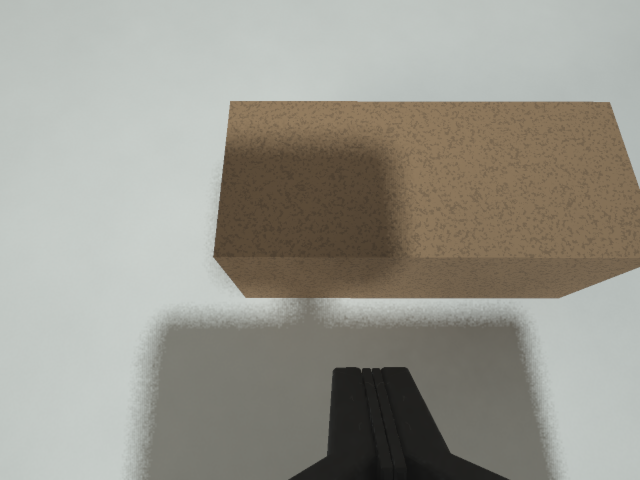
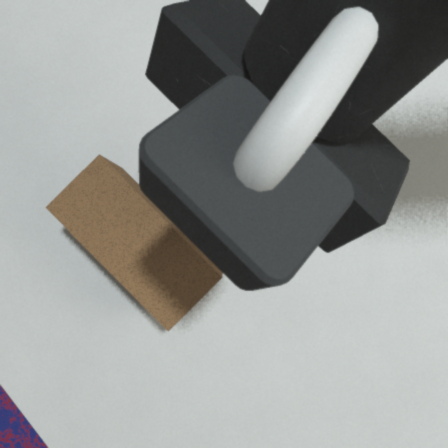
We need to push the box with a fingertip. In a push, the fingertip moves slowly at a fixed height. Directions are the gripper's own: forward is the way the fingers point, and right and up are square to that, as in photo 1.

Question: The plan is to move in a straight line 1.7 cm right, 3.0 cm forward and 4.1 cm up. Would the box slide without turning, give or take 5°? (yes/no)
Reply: yes

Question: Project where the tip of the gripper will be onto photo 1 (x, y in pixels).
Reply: [417, 213]
